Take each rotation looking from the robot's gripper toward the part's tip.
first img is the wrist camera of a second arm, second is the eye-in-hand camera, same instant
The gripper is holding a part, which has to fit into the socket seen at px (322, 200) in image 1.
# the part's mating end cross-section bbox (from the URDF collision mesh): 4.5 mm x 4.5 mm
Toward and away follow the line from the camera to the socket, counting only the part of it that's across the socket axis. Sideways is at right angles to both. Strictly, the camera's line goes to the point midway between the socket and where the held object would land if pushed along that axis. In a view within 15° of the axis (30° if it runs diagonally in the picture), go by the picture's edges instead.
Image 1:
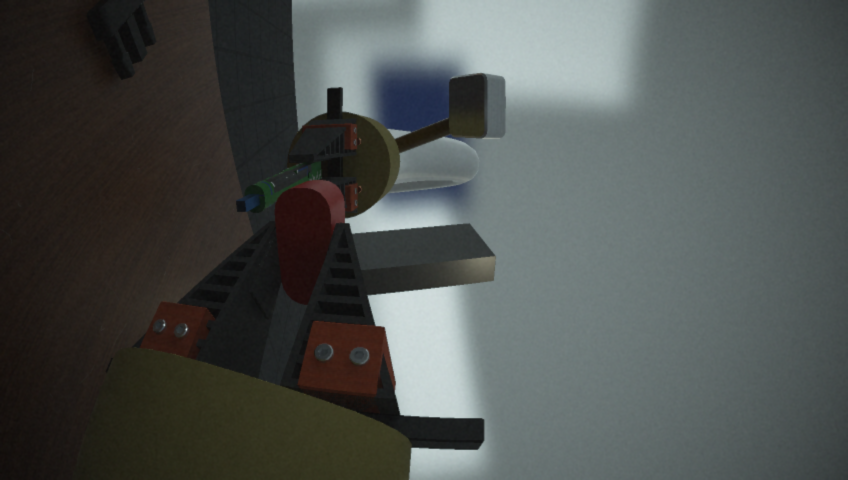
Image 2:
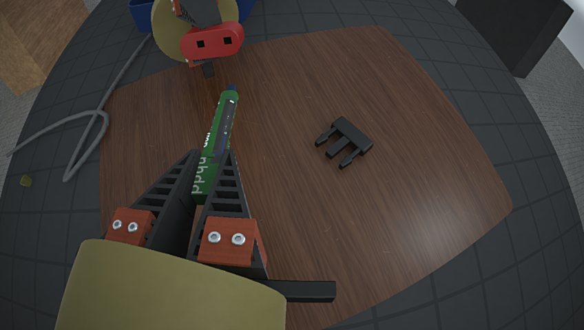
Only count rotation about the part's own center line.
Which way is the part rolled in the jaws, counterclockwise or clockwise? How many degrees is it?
0 degrees
